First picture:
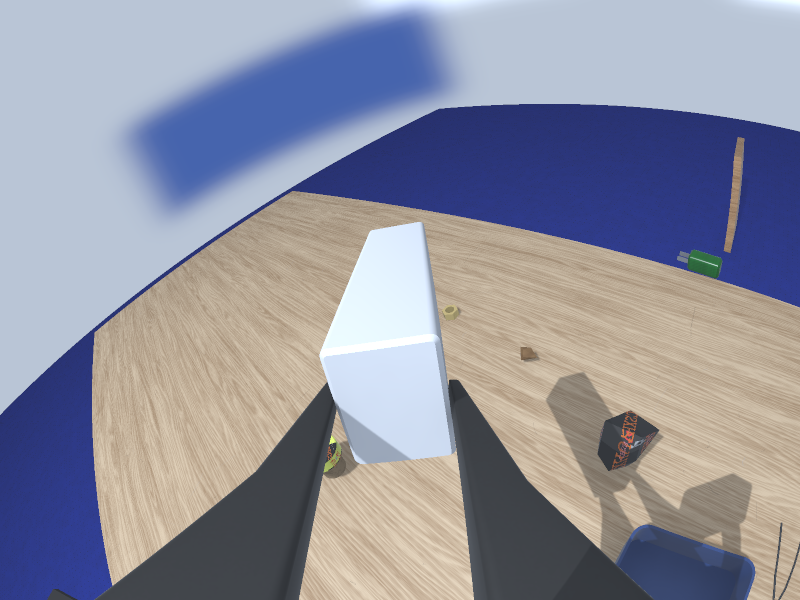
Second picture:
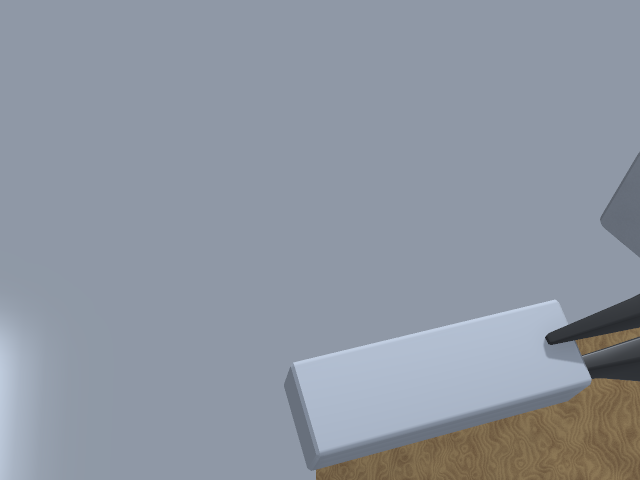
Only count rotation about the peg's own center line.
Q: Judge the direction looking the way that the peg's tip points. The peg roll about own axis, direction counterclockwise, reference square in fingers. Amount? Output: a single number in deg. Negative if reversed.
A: +12
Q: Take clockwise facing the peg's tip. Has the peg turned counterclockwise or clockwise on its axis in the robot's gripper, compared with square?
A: clockwise
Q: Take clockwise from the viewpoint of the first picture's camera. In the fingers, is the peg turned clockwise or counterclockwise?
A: counterclockwise
